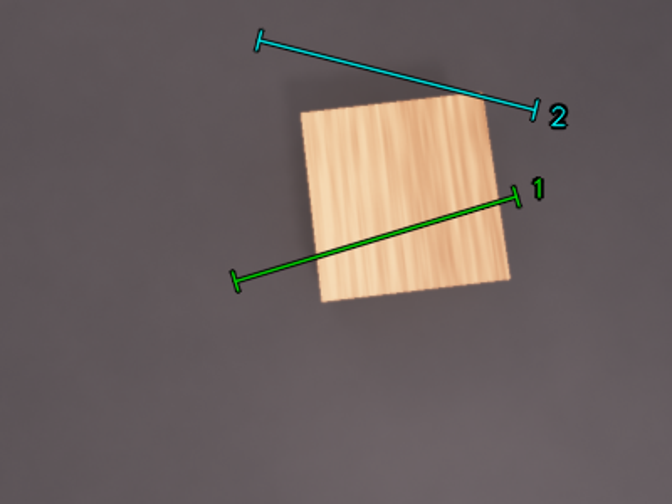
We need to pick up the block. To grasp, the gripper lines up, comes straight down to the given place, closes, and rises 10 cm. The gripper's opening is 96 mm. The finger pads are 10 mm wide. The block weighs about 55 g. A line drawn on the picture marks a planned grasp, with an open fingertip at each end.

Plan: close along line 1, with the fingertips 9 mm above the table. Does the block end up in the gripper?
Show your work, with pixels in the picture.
Open fingertips: [235, 281] and [516, 196]
Way in: clear.
The fingers overlap it by 21 mm from their tips.
Width at the pads: 56 mm
Once gripped, the pads press on it about 10° from head-on.
Weight: about 55 g
Center of mass: [399, 201], 9 mm horizontally from the middle of where it's gripped
The pads can hold that.
Answer: Yes
